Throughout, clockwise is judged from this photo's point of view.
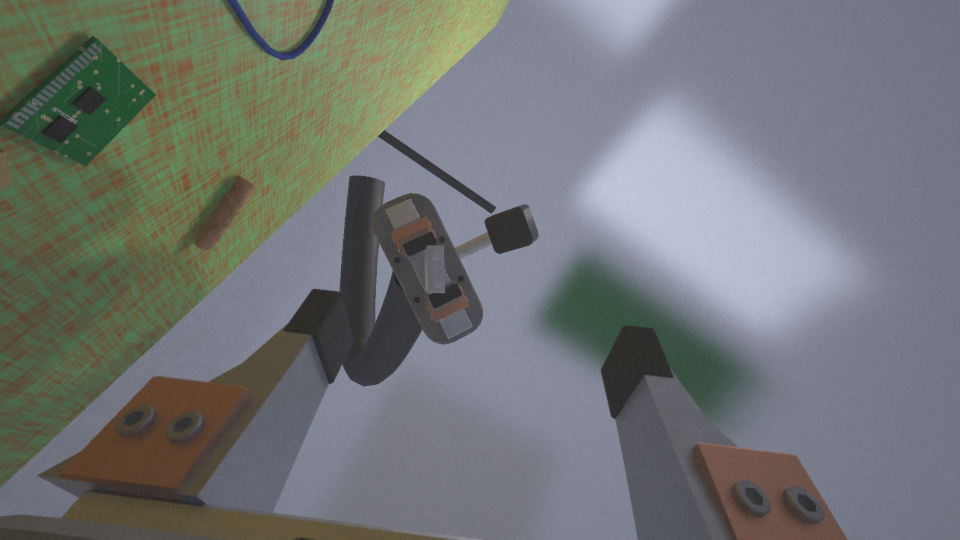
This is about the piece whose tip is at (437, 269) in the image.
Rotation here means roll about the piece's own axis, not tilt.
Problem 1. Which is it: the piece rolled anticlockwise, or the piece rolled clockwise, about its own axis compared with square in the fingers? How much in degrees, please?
Clockwise, 24°
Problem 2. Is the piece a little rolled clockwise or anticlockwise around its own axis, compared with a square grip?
Clockwise
